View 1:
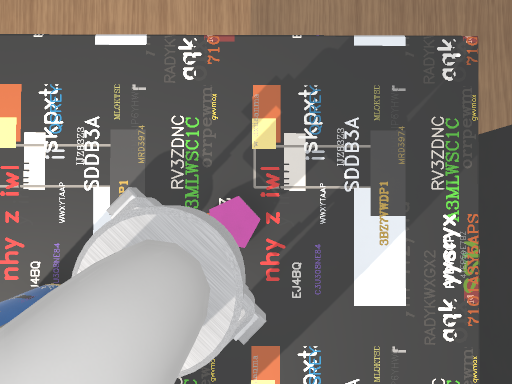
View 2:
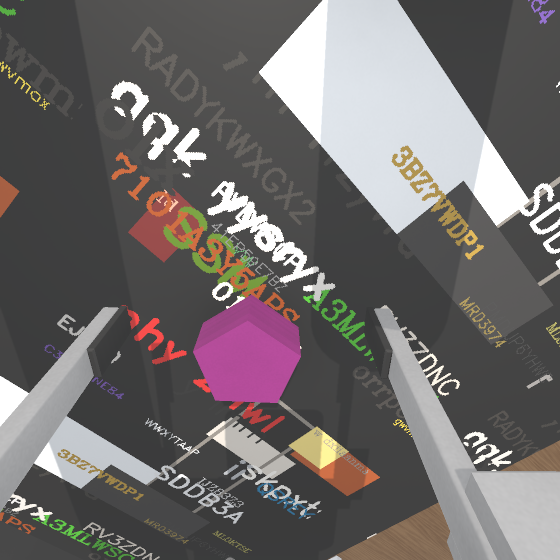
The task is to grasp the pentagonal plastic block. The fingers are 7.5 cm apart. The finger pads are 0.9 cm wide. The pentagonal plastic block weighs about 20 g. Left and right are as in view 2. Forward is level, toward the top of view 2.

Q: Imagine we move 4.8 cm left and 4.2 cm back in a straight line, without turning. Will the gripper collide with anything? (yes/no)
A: no
